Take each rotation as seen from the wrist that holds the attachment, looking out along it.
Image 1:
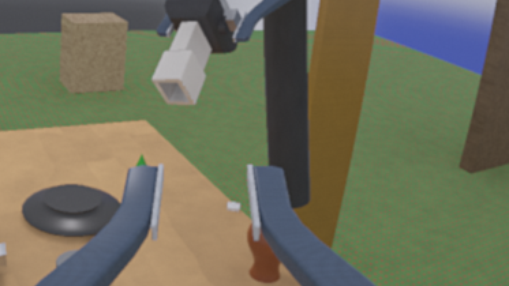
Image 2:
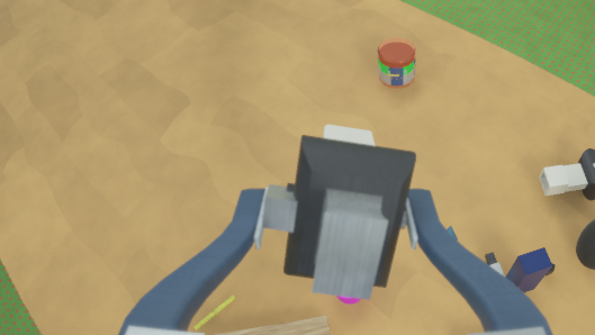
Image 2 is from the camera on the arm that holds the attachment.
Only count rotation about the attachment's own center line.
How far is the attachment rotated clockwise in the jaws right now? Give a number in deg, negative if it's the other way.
9
